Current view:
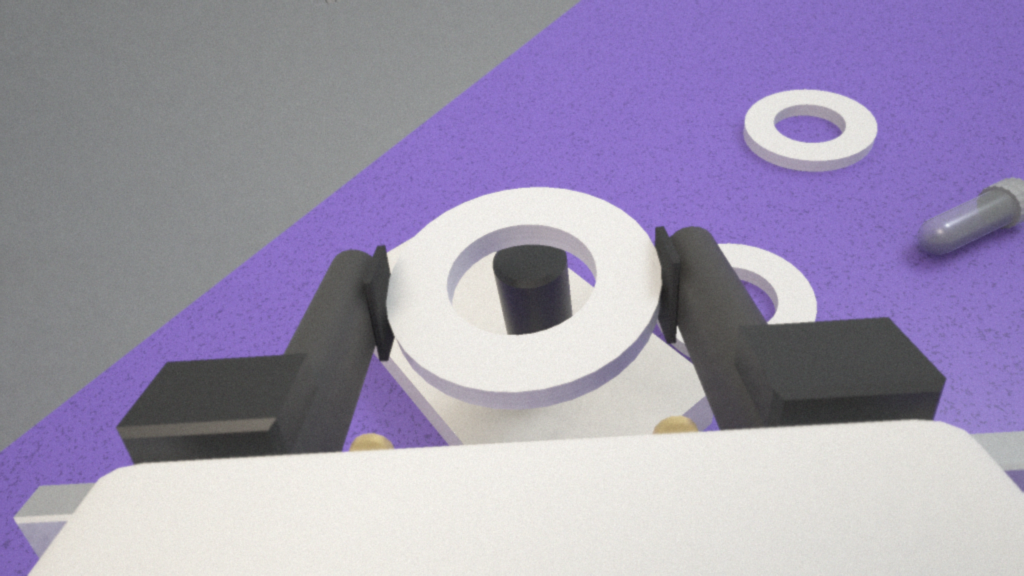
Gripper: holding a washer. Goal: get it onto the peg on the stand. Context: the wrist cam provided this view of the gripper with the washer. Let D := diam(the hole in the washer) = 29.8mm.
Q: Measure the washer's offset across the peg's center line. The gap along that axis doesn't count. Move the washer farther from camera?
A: Yes
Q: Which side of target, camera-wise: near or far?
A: Near.
